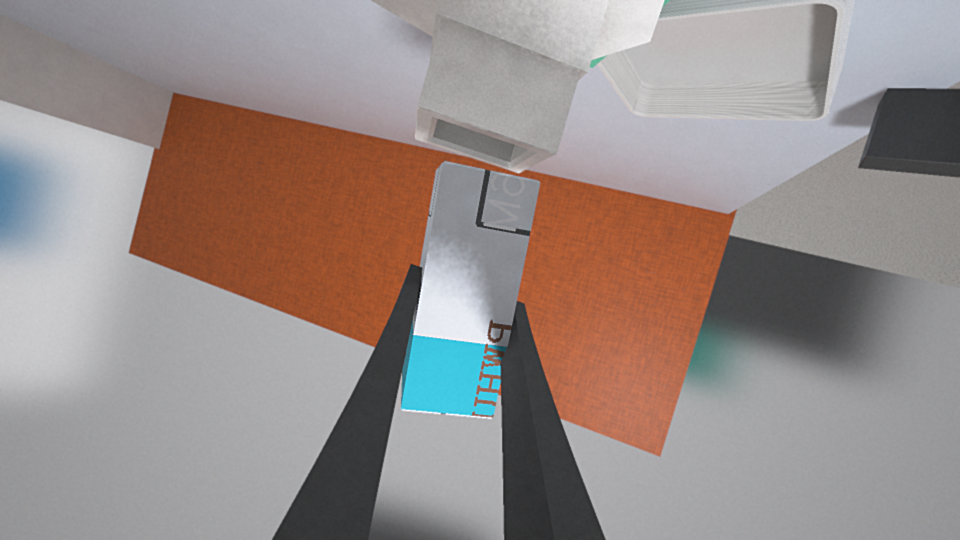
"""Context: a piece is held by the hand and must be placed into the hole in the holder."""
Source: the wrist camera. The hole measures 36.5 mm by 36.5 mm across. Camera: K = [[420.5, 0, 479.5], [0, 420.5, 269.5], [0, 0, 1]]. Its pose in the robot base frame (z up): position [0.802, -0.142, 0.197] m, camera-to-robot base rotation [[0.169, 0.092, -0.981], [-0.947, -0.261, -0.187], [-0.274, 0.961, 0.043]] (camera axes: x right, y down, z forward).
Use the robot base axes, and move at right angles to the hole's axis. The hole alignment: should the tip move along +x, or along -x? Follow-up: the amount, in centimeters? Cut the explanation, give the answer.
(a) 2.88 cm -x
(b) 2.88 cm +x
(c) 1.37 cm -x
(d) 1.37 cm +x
c
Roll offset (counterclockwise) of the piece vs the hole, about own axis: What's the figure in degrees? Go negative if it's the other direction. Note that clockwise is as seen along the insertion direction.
-1
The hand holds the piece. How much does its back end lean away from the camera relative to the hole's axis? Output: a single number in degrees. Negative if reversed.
4
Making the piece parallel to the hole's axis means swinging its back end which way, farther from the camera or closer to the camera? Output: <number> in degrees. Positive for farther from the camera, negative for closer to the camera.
-4
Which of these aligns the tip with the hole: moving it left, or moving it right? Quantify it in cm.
0.56 cm left
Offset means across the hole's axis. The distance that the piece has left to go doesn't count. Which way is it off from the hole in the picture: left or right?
Right
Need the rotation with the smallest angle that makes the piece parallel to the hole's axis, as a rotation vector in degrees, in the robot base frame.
[-6, 4, 0]
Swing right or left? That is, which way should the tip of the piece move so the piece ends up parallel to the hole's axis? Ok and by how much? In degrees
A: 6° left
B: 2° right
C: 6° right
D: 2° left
C
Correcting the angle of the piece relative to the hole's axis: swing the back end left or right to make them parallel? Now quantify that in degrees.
6° left
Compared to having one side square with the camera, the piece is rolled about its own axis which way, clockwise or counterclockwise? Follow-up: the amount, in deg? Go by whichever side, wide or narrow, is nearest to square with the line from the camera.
9° clockwise
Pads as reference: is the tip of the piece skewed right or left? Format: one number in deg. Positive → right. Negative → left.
-10
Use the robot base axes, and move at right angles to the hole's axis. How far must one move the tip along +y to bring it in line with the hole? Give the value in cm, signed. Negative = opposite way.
0.40
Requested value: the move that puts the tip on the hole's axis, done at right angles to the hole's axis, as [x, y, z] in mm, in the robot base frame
[-13.7, 4.0, 0.0]
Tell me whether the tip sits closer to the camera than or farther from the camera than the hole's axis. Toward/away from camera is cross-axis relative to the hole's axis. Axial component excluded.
Closer
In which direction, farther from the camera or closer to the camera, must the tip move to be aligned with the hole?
Farther
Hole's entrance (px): (477, 146)
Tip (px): (484, 174)
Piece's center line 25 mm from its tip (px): (472, 238)
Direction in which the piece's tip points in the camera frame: [0.18, -0.98, -0.12]
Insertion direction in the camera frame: [0.27, -0.96, -0.04]
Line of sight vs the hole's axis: 77°
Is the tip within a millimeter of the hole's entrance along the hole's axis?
No
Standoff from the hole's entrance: 1.25 cm
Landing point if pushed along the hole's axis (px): (493, 142)
